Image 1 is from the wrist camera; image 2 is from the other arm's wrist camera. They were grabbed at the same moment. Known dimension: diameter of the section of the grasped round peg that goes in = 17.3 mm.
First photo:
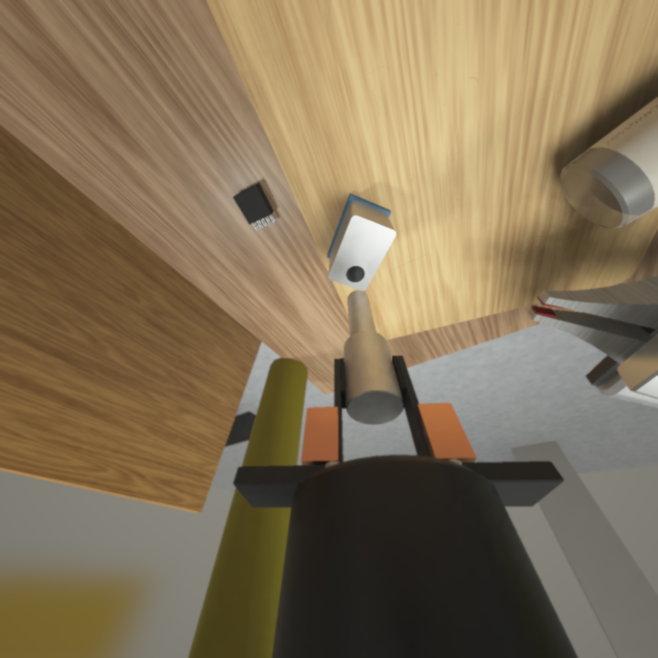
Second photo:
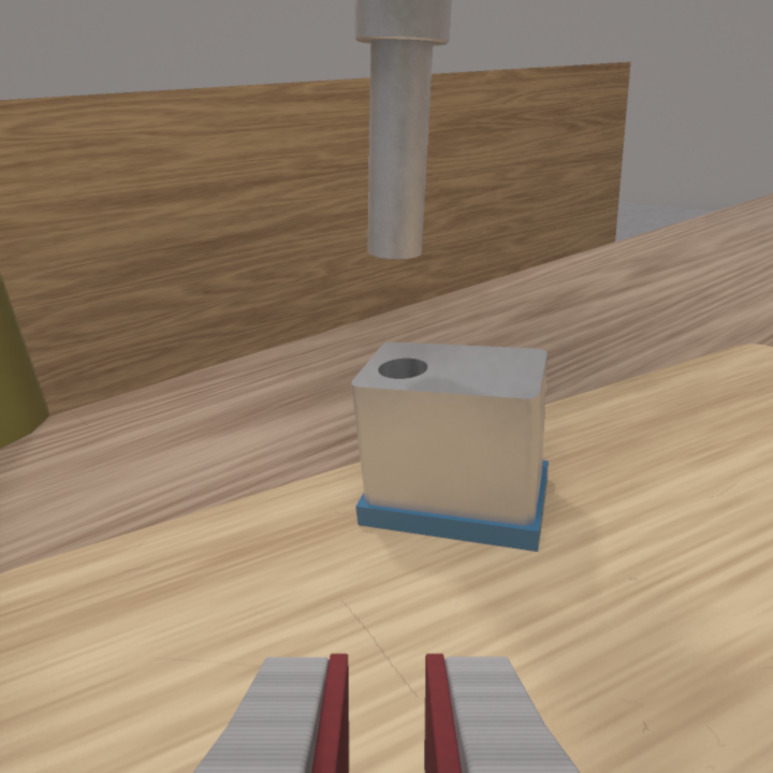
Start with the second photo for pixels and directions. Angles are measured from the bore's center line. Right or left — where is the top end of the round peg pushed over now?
It is pushed over to the right.
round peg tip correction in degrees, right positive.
6
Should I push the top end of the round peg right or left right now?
Left
